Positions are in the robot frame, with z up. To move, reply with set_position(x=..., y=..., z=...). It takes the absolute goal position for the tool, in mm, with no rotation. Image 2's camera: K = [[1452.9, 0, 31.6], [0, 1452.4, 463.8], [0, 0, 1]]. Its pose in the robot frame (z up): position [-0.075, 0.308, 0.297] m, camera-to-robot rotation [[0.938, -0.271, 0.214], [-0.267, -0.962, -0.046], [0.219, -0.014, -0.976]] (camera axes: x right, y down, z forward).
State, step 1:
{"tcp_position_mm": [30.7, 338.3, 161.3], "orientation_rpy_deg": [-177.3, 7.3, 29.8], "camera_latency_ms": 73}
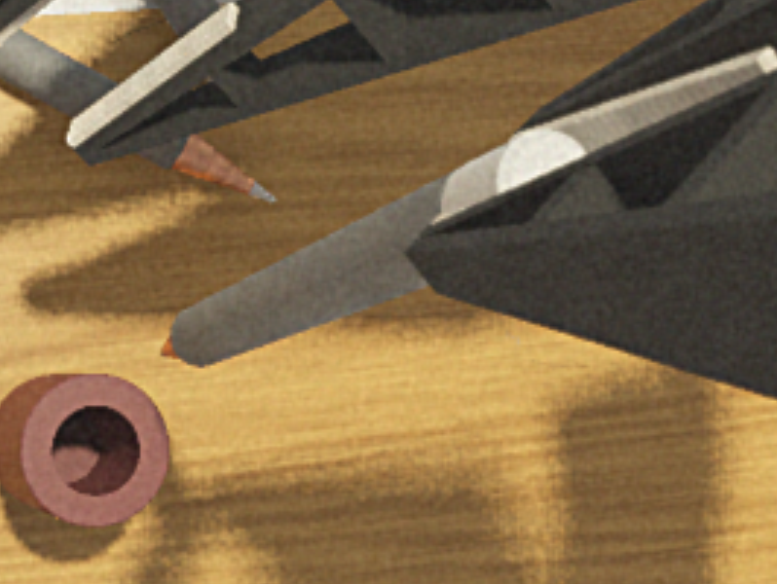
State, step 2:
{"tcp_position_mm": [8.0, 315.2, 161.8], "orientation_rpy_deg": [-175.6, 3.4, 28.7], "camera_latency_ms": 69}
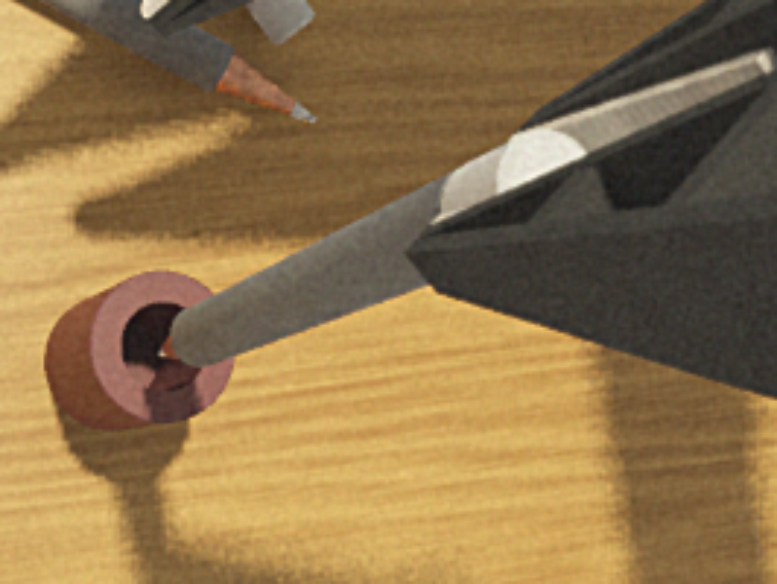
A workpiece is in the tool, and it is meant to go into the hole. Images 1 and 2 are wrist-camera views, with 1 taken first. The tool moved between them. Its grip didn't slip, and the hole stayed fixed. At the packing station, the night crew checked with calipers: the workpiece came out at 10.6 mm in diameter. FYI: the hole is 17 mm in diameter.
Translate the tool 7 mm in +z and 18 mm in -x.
set_position(x=-10.0, y=315.2, z=168.8)
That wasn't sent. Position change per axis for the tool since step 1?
[-22.7, -23.1, 0.5]
